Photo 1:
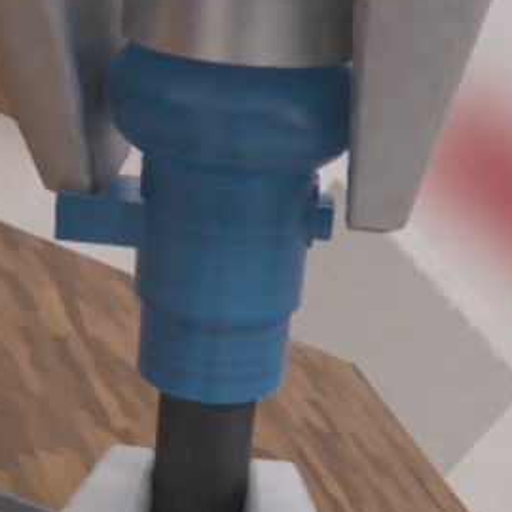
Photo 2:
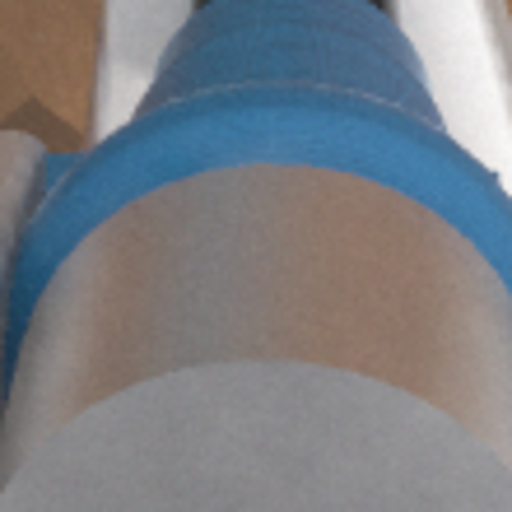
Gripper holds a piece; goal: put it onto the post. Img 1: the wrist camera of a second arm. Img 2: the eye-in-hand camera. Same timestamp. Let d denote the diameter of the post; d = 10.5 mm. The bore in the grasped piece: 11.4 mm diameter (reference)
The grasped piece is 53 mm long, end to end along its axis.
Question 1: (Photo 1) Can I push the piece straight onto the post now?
Yes. It's lined up and straight, so slide it straight on.
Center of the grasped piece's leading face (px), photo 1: (210, 370)
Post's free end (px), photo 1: (208, 389)
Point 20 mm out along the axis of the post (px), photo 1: (225, 211)
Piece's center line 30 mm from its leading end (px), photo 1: (236, 89)
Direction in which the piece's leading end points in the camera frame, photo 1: [-0.09, 0.91, 0.41]
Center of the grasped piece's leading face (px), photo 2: (290, 115)
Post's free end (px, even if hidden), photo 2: (290, 99)
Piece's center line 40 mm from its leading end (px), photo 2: (274, 467)
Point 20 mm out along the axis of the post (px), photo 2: (284, 245)
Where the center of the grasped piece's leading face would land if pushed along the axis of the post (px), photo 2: (290, 100)
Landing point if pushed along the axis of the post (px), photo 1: (208, 390)
